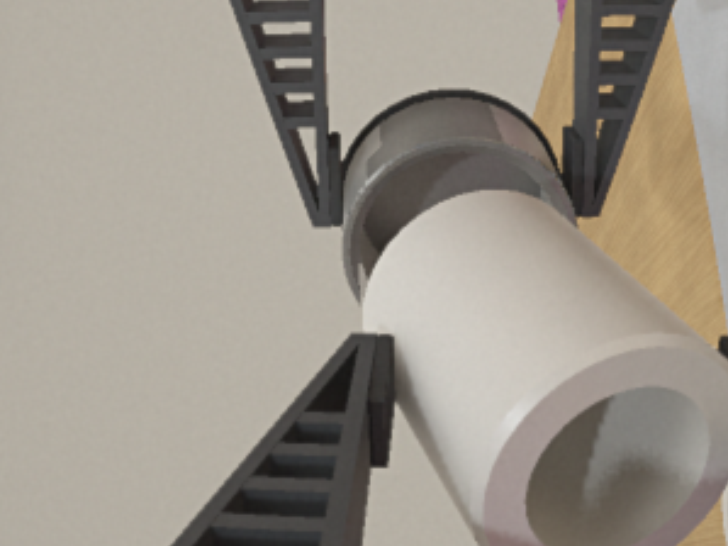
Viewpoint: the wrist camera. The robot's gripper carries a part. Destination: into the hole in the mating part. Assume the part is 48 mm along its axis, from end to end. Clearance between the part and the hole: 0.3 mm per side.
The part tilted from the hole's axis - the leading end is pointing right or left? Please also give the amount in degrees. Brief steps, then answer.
Leading end at x=478, y=302
30 mm back along its center line: x=558, y=400
If it were straight, that would be at x=503, y=409
The difference has a component of 55.6 px right
At about 7.45 px/mm, that's 55.6 / 7.45 = 7.5 mm
Its back end leans asin(7.5 / 30) = 14° that way, so its leading end points left
=> Left, 14 degrees

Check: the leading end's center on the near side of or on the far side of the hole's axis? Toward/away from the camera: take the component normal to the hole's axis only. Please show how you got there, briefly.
Leading end at x=478, y=302, hole at x=461, y=250
Gap along the axis ≈ 34.1 mm
Pushed straight in, it lands at x=458, y=216
Its miss has a component of 34.1 px to the near side
Scale that way ≈ 4.75 px/mm
Offset = 34.1 / 4.75 = 7.2 mm
=> Near side

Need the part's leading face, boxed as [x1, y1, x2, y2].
[363, 189, 586, 404]

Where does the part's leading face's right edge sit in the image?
x=585, y=261

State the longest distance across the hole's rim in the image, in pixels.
202 px

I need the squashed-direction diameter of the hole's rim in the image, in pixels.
180 px

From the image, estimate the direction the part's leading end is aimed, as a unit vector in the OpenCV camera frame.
[-0.34, -0.35, 0.87]

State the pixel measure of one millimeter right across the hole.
5.2

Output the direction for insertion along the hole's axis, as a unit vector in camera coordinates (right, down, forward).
[-0.09, -0.38, 0.92]

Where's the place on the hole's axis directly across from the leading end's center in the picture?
x=482, y=341
